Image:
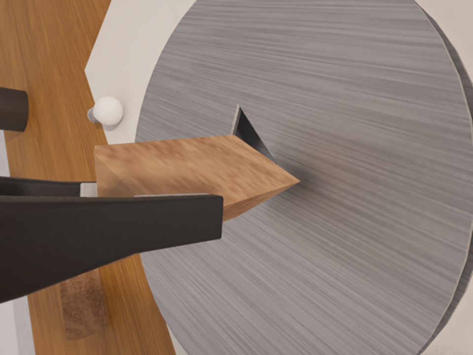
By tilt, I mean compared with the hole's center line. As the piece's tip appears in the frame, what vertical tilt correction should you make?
Tip tilted down
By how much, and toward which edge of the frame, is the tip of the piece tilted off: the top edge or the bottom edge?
8.3° toward the top edge
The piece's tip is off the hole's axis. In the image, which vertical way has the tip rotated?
Up
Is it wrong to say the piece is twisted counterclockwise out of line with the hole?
No
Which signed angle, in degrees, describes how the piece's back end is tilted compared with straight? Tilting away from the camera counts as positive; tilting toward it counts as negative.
-10.5°
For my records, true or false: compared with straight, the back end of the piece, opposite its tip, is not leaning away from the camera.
True
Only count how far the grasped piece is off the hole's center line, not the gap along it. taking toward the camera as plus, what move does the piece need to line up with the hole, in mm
-20.8 mm
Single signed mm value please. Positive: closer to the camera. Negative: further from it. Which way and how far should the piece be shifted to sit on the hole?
-20.8
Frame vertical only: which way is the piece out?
Toward the bottom
